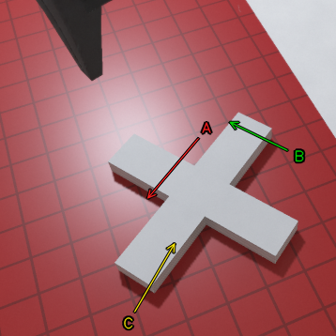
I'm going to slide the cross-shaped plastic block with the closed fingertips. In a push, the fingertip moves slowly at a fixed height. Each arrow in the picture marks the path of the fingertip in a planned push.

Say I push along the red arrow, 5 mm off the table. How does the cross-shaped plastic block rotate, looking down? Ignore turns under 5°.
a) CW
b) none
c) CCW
c
